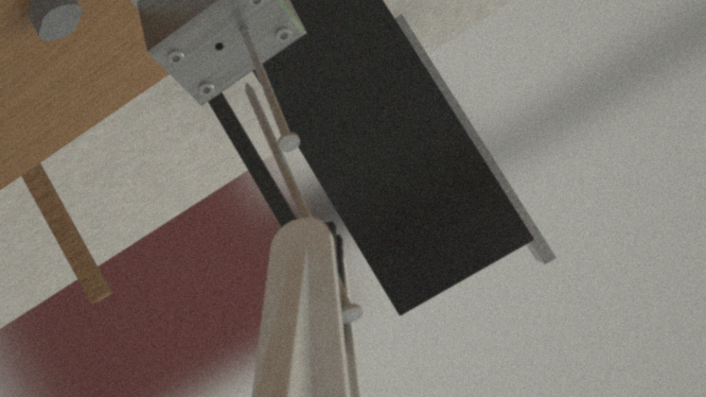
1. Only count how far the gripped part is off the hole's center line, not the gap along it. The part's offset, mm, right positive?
3.6 mm
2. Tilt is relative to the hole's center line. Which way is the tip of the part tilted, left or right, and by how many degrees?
Left, 3 degrees
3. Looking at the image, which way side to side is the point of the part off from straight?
Left
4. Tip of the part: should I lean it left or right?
Right.
